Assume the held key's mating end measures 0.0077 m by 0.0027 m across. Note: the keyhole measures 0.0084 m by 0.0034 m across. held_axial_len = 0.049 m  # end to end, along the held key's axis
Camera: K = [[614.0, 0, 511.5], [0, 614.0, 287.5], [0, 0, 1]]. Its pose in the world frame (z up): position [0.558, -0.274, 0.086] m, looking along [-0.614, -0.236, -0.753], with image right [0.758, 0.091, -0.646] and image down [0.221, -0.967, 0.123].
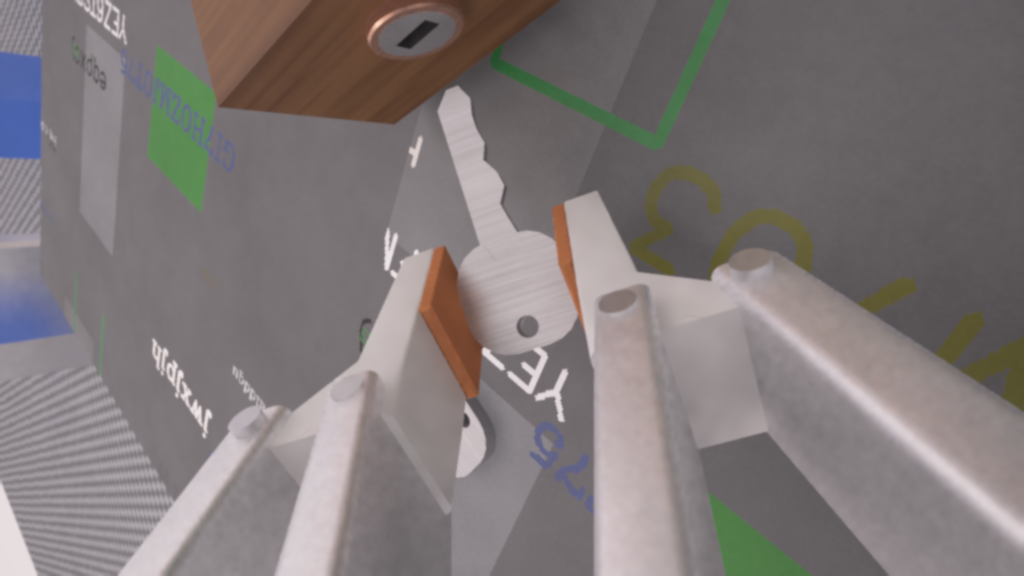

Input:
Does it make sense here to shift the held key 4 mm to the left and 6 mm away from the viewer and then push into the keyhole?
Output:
No. That move goes the wrong way. Turn the held key 30 degrees anticlockwise, as seen from its tail end. Shift the held key 4 mm to the left and 6 mm toward the viewer. Then push it straight in.
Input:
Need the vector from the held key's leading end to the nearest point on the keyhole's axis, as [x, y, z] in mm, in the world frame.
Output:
[1.5, 0.8, 7.2]
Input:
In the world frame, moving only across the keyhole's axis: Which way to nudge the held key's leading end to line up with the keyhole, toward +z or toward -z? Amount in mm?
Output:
7 mm +z
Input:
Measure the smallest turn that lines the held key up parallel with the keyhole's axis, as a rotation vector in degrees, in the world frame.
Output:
[-2, -1, 0]
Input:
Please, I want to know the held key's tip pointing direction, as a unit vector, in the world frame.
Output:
[-0.47, 0.88, 0.04]
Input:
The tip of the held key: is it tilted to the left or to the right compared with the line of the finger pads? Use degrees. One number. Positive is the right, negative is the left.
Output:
0
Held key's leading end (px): [454, 90]
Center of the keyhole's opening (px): [417, 34]
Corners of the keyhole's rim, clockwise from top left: [395, 45], [424, 19], [440, 23], [410, 49]
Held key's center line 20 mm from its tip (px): [487, 193]
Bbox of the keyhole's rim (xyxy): [395, 19, 440, 49]
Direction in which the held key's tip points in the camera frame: [-0.30, -0.95, 0.05]
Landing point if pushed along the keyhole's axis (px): [441, 47]
